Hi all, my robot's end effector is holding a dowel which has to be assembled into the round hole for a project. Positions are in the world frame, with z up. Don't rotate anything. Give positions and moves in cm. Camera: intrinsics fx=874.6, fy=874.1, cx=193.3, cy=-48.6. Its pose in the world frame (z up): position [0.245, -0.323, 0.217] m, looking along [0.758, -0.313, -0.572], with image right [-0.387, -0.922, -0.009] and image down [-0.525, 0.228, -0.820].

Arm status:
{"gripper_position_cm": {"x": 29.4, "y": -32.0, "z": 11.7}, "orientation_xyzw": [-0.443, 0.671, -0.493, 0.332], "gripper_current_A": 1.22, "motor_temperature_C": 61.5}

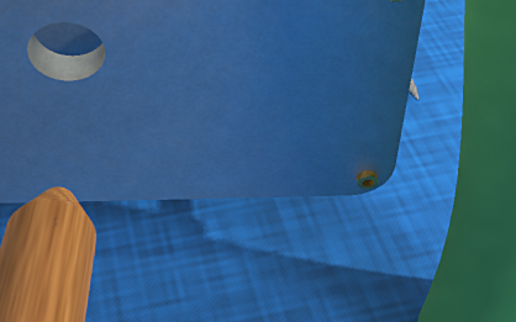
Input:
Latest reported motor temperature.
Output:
61.5 C
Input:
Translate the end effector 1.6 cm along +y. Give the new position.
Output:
{"x": 29.4, "y": -30.4, "z": 11.7}
